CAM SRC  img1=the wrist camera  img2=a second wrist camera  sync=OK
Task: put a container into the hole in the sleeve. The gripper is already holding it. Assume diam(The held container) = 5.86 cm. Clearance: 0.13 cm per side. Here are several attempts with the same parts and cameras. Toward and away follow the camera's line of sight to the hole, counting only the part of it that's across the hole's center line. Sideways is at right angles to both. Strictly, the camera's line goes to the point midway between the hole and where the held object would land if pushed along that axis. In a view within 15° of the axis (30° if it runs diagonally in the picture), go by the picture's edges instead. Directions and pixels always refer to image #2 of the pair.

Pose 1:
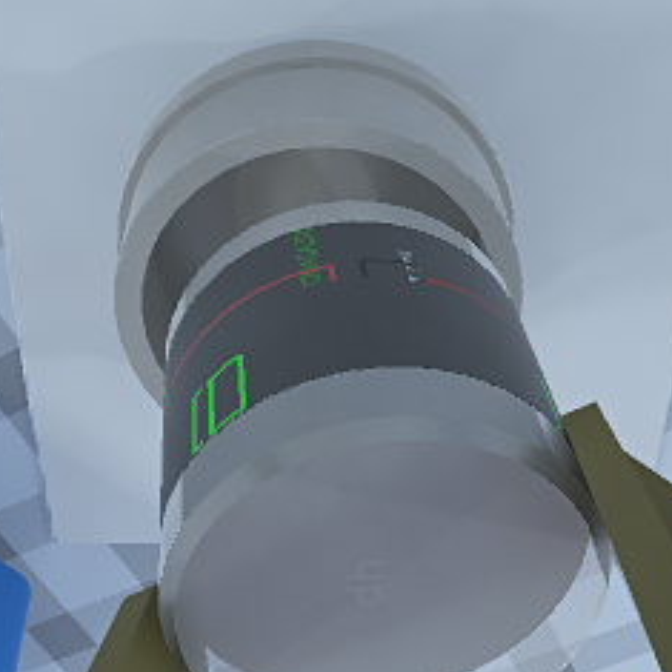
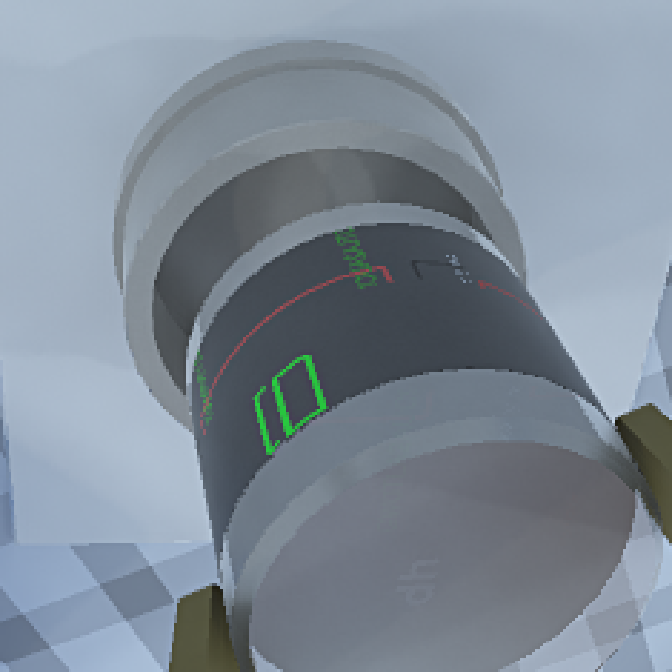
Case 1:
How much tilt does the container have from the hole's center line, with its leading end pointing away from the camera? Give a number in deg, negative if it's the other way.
0.2

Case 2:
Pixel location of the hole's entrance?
x=329, y=309

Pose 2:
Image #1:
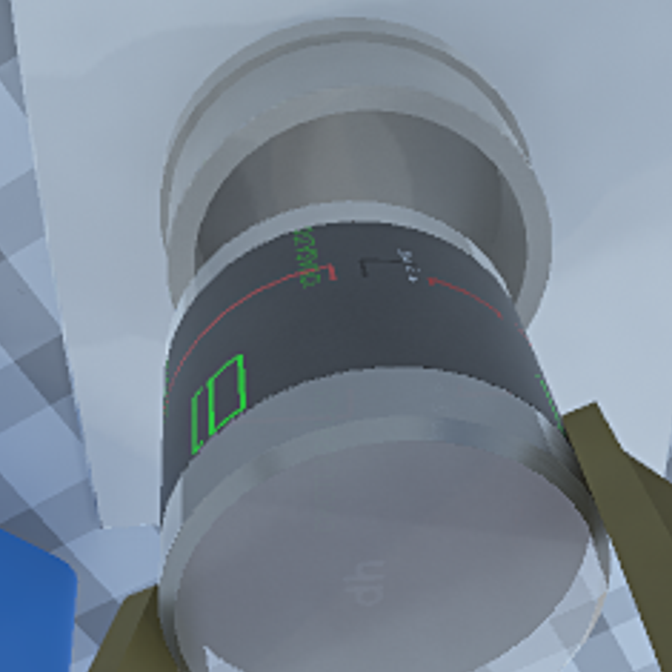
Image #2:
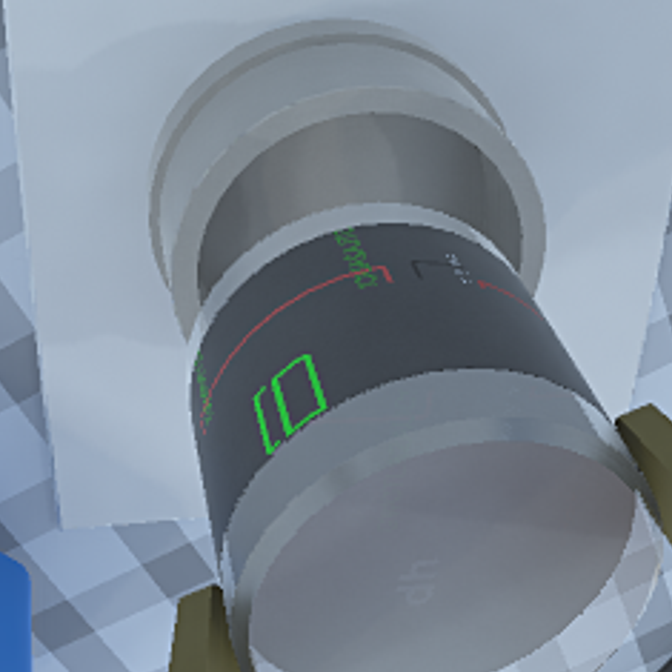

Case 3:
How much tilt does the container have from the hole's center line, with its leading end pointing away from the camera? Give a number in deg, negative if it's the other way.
0.0

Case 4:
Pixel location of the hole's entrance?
x=363, y=268

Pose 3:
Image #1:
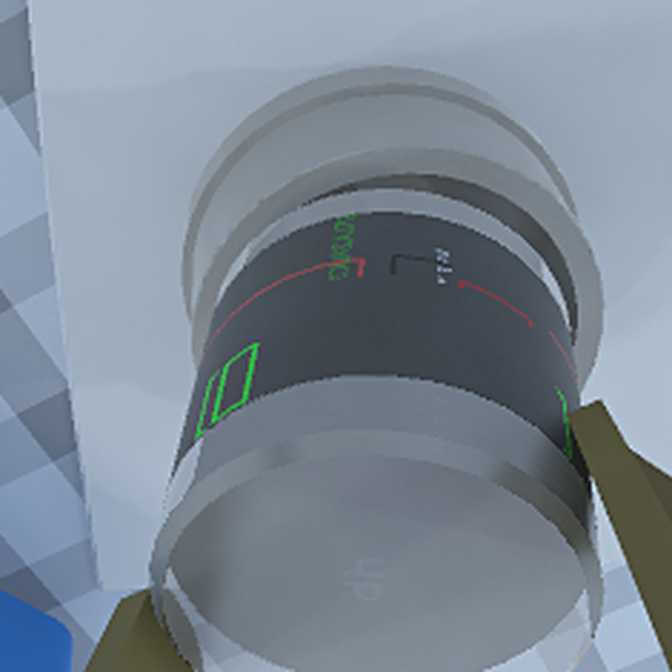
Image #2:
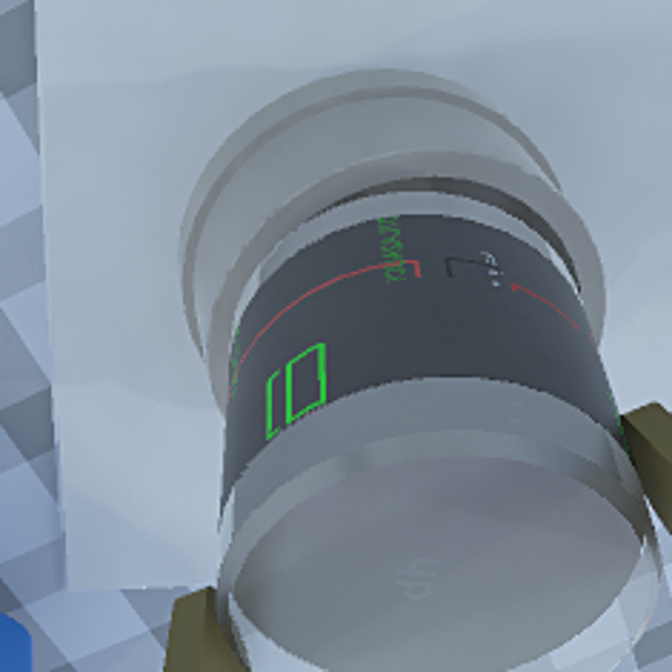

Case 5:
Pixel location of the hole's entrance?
x=413, y=340

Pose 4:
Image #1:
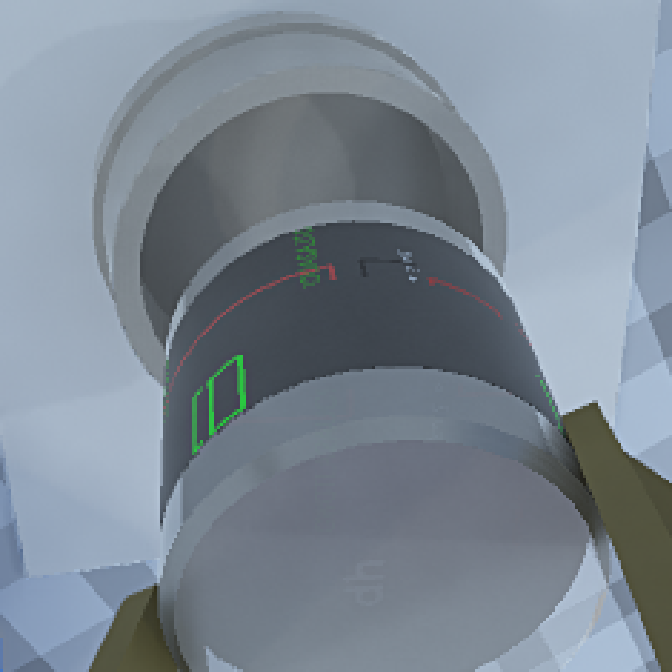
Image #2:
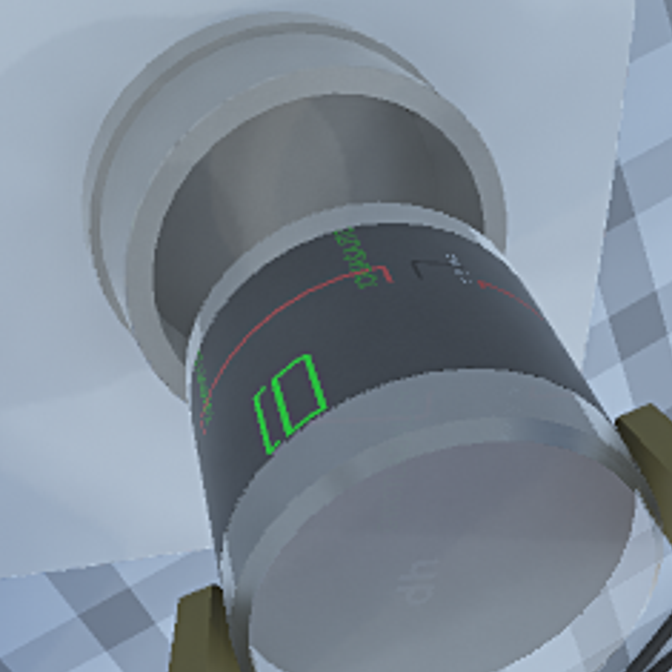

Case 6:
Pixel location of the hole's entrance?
x=325, y=262
